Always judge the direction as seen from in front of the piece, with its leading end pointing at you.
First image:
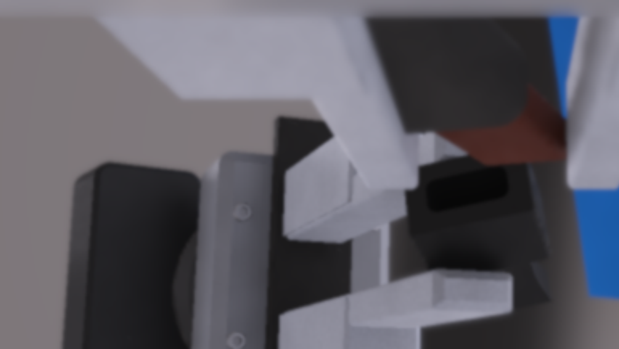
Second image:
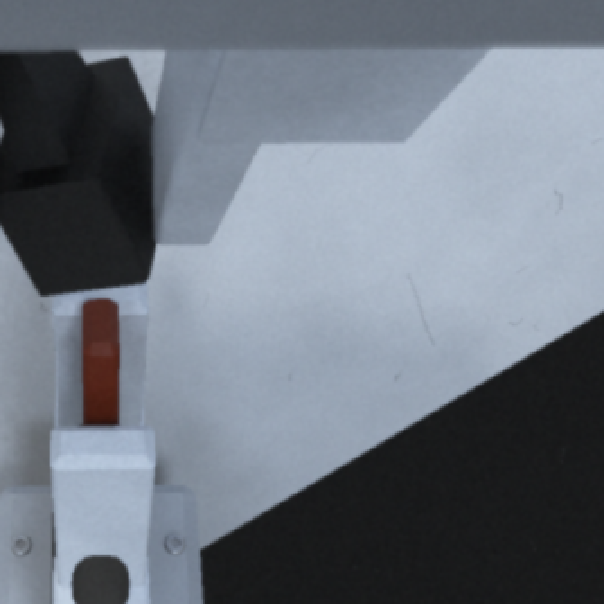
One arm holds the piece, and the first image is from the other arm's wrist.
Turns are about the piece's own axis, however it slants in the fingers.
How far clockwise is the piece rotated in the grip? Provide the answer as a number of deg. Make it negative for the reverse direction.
-11.7

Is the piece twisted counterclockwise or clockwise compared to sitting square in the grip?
Counterclockwise

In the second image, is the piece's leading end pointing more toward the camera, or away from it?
Away
